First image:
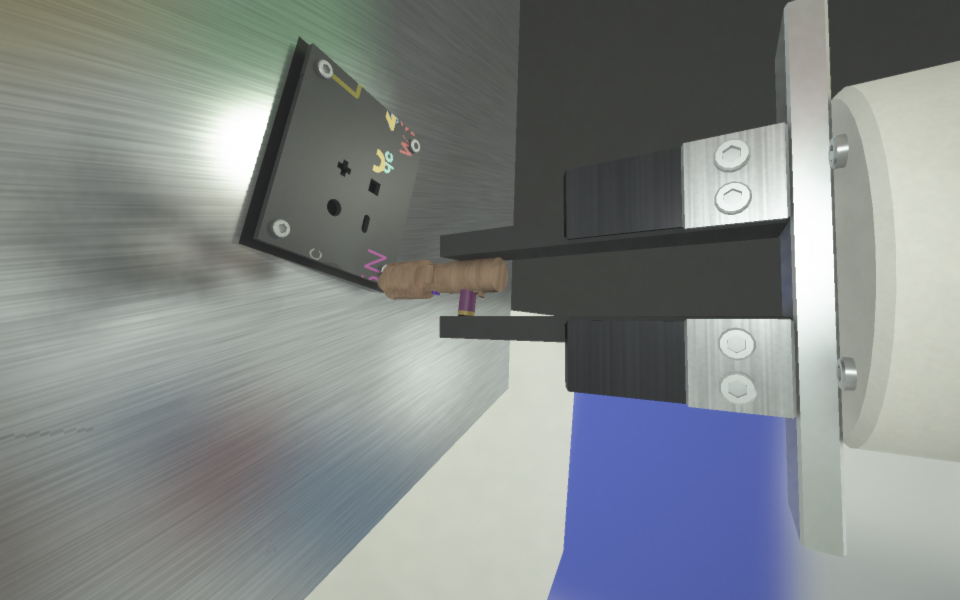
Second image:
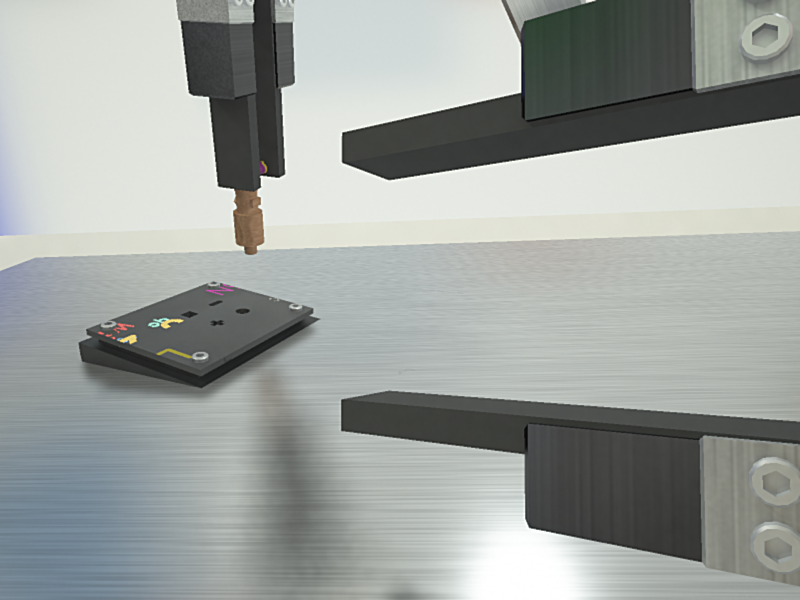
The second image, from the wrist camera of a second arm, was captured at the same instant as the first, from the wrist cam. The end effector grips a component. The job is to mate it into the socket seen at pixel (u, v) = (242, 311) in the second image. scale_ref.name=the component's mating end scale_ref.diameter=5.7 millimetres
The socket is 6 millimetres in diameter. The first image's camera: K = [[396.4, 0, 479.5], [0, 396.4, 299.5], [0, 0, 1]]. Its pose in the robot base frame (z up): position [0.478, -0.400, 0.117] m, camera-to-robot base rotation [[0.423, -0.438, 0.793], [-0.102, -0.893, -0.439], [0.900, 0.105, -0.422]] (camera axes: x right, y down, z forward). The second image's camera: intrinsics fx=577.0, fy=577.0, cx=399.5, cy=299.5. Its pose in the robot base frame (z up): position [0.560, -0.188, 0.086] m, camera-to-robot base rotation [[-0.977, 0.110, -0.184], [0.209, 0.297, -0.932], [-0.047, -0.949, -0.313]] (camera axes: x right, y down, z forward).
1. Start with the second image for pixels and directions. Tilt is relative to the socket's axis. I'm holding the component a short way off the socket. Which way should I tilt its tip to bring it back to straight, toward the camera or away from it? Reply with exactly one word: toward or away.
toward
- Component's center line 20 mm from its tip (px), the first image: [427, 279]
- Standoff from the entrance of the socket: 17.6 mm
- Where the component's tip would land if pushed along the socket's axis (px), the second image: [251, 288]
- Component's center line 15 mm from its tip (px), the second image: [248, 221]
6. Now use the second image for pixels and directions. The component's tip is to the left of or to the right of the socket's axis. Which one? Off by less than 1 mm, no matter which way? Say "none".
Right
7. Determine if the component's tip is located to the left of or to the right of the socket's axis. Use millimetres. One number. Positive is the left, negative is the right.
-4.2
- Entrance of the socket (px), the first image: [334, 207]
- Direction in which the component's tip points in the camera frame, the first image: [-0.84, 0.02, 0.53]
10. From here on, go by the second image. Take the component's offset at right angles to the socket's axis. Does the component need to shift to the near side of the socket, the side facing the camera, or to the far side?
near
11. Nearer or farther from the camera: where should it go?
nearer
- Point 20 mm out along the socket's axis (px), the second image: [241, 266]
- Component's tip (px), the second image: [250, 252]
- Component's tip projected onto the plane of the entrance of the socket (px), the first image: [350, 279]
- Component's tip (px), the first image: [383, 282]
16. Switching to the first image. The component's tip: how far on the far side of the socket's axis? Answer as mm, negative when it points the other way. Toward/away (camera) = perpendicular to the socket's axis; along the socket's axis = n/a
5.5
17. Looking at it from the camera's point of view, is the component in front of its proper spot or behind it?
behind
